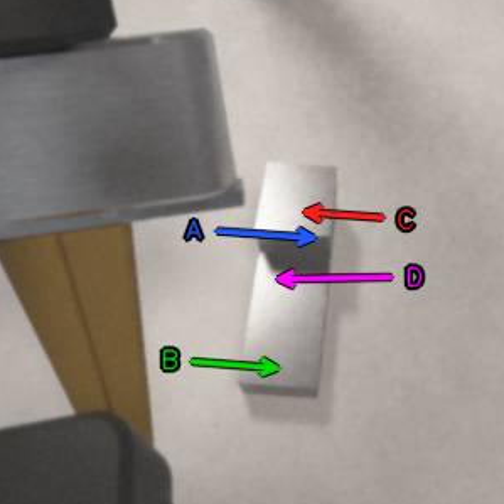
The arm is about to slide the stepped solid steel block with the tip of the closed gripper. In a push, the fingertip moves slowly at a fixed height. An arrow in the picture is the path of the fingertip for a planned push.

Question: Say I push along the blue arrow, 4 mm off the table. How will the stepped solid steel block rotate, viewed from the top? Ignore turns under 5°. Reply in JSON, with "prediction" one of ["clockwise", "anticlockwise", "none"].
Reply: {"prediction": "clockwise"}
